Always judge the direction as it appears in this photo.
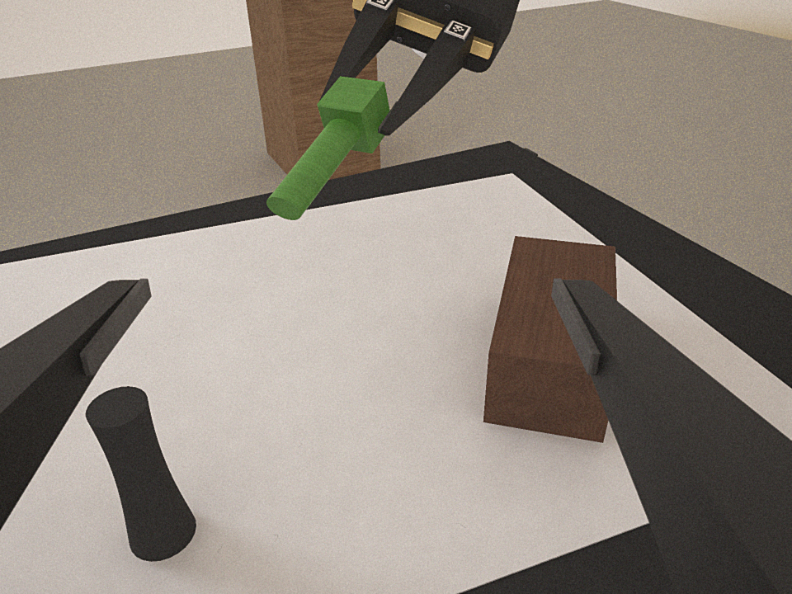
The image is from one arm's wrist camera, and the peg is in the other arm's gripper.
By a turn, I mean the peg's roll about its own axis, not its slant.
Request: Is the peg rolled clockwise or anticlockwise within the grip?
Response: Anticlockwise
